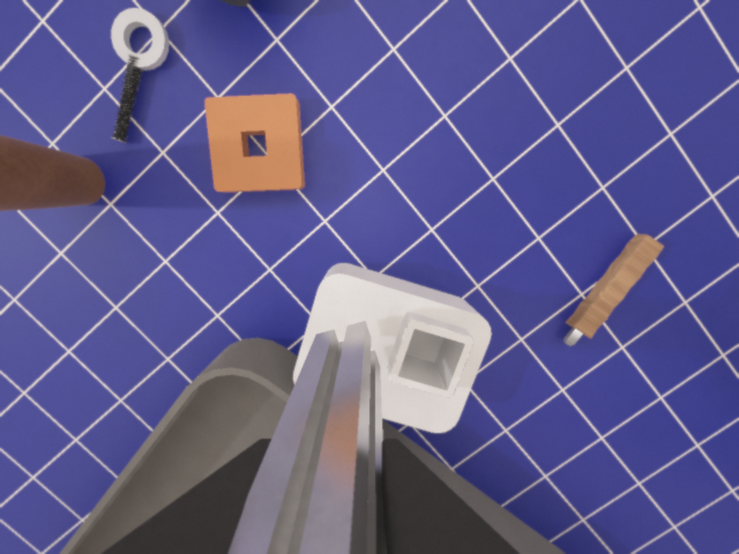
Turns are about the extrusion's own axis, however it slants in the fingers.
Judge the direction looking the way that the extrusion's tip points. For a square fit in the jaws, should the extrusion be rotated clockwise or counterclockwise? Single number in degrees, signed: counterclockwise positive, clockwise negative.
-17
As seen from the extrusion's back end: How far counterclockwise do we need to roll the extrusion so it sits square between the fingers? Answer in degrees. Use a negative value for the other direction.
-17
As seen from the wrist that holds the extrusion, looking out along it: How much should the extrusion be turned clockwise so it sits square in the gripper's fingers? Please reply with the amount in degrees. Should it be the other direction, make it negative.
17
